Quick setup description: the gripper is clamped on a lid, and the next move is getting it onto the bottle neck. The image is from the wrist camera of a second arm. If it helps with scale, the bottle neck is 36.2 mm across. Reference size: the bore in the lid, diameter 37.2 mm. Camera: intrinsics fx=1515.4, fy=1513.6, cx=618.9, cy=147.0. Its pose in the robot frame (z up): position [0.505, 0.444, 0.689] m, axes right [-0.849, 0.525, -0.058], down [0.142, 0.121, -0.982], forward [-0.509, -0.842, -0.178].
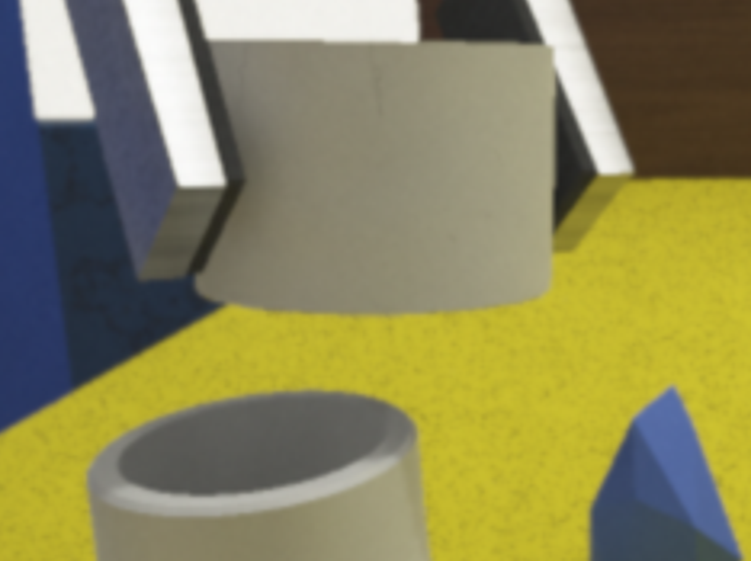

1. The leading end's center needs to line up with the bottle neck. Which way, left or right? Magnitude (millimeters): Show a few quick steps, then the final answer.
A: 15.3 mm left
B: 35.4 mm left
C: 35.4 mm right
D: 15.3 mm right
Leading end at [376, 286], bottle neck at [255, 442]
Gap along the axis ≈ 13.8 mm
Pushed straight on, it lands at [386, 397]
Its miss has a component of 134.9 px right
Scale that way ≈ 8.79 px/mm
Offset = 134.9 / 8.79 = 15.3 mm
Answer: A
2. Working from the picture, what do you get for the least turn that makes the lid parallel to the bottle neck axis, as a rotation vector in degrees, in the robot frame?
[-4, 7, 0]
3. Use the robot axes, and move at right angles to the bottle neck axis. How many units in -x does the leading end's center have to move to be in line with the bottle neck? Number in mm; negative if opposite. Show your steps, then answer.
Move right ≈ -15.4 mm, along [-0.95, 0.33, 0.00]
Move away from the camera ≈ -9.6 mm, along [-0.33, -0.95, 0.00]
x: -15.4 × -0.95 + -9.6 × -0.33 = 17.8 mm
Answer: -17.8
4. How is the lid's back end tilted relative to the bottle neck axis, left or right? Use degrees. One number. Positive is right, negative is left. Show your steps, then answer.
Leading end at [376, 286]
20 mm back along its center line: [378, 118]
If it were straight, that would be at [361, 121]
The difference has a component of 17.6 px right
At about 8.62 px/mm, that's 17.6 / 8.62 = 2.0 mm
Its back end leans asin(2.0 / 20) = 6° that way, so its leading end points left
Answer: 6
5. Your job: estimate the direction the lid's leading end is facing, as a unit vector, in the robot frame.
[0.13, 0.06, -0.99]
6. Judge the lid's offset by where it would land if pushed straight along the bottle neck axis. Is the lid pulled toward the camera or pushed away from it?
pushed
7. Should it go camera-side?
Yes.
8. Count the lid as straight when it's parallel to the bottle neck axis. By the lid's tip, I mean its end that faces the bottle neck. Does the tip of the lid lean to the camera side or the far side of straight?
It leans to the camera side, by 6°.
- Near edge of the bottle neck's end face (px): [253, 502]
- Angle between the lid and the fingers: 40°
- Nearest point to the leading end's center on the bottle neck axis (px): [242, 324]
